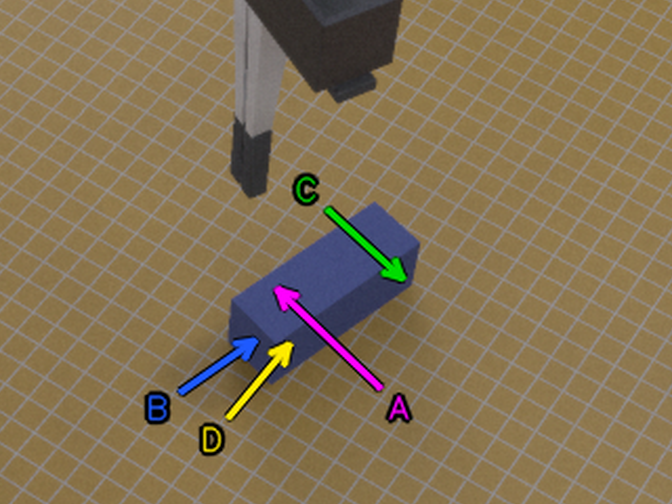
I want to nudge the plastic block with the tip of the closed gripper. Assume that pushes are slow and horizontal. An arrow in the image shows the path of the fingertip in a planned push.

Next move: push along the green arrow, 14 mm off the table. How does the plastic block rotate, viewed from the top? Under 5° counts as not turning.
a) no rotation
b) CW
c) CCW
b
